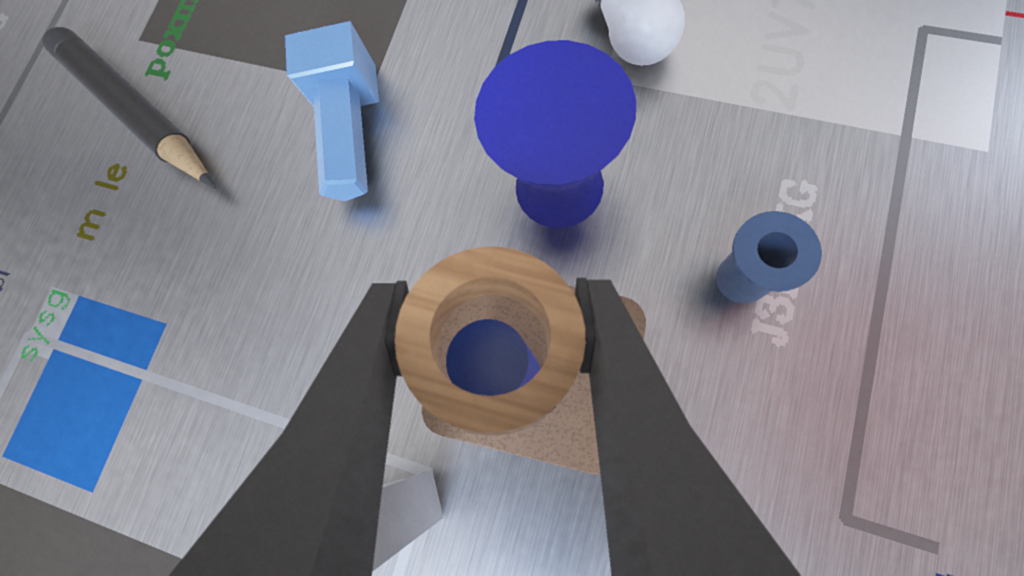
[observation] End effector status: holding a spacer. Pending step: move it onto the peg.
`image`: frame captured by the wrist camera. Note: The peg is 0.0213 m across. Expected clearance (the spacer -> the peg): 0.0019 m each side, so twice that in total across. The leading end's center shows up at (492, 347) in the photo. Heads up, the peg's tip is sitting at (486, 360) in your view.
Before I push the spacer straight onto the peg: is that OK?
No. Tilt the spacer's rear end 7° left and 4° down in the image, pivoting on its leading end. Shift the spacer 3.6 mm left and 1.5 mm down in the image. Then push it straight on.
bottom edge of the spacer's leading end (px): (491, 435)
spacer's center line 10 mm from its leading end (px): (490, 337)
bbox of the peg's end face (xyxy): [446, 319, 528, 402]
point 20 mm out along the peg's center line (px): (471, 350)
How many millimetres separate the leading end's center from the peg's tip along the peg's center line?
Hard to tell when looking along the axis: about 6 to 21 mm. A look from the side would help.
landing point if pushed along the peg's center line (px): (500, 354)
